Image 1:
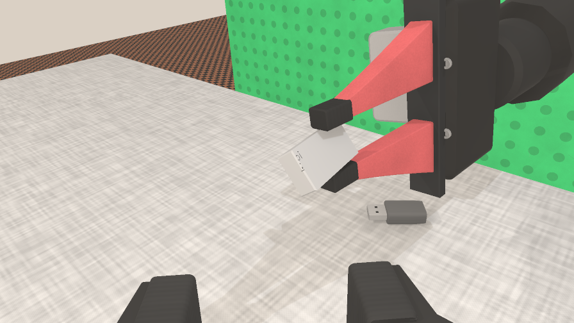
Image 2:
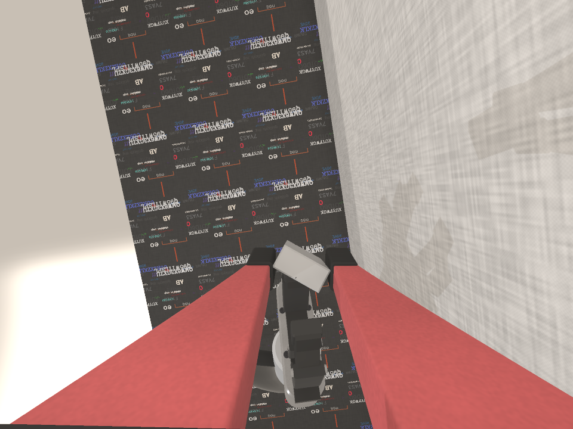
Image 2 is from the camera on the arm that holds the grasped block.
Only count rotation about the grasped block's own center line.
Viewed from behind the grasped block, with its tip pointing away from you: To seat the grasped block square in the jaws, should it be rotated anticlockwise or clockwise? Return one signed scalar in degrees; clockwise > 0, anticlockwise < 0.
-29
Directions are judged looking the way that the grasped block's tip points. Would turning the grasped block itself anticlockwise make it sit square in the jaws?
yes
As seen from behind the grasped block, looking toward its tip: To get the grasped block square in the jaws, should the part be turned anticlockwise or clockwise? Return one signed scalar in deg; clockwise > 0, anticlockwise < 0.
-29
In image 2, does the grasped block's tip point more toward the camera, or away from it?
away
